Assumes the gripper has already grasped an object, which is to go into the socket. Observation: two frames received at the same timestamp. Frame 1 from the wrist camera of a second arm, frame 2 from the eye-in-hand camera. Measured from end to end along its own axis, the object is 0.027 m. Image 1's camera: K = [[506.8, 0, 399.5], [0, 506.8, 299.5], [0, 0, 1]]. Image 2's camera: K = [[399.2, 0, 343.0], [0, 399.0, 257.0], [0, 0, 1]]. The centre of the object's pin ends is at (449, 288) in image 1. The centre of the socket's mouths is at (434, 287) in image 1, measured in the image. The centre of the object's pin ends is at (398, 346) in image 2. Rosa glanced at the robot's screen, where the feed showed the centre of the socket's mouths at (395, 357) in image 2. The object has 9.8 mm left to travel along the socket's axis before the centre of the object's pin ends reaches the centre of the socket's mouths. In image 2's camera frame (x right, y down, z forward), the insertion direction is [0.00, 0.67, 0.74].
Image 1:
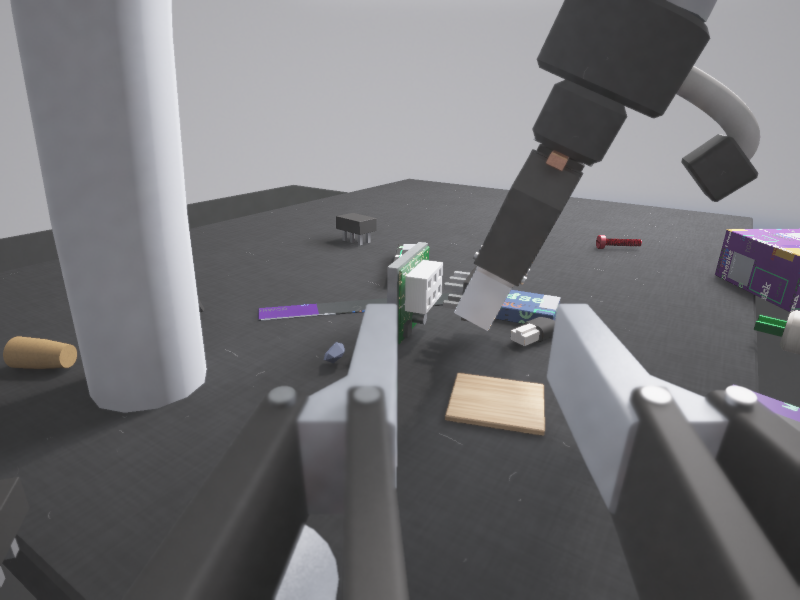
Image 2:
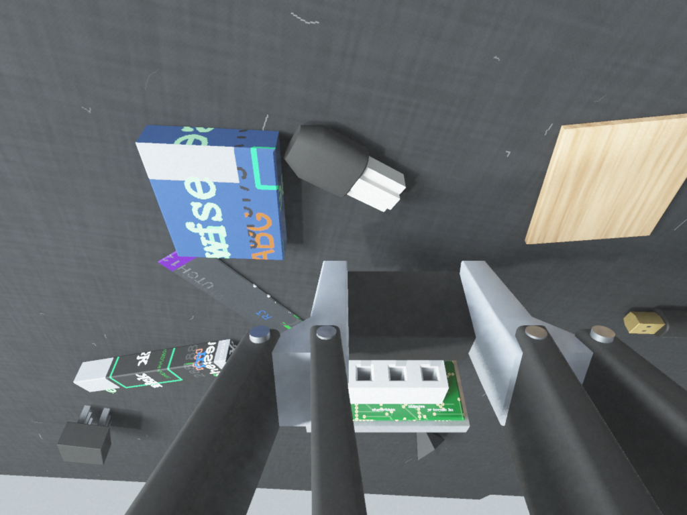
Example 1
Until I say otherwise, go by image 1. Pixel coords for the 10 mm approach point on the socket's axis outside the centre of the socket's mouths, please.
(449, 289)

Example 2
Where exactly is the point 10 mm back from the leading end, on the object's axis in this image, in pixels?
(464, 290)

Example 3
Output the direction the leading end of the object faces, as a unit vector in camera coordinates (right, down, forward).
[-0.94, -0.14, 0.31]

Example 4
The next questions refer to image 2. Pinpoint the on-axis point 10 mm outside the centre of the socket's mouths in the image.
(398, 344)

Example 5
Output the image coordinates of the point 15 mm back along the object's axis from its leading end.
(403, 323)

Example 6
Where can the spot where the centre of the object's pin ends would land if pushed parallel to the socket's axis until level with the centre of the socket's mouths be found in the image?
(395, 359)

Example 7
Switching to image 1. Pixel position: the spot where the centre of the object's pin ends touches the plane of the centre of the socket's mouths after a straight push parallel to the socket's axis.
(434, 286)

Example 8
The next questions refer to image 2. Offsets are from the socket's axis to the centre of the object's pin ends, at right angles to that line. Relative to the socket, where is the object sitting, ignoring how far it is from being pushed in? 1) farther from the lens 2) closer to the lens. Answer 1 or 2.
2

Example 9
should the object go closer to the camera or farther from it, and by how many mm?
farther from the camera, 0.6 mm

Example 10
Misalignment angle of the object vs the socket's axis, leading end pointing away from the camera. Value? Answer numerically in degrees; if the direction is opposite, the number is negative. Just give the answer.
0

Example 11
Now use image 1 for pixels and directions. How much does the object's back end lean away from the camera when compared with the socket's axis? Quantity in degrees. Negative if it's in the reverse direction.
0

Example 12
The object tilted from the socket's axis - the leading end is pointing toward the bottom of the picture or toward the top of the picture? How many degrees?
0°

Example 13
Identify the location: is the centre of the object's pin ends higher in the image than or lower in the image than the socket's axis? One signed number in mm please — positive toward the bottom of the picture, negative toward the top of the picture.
-0.6
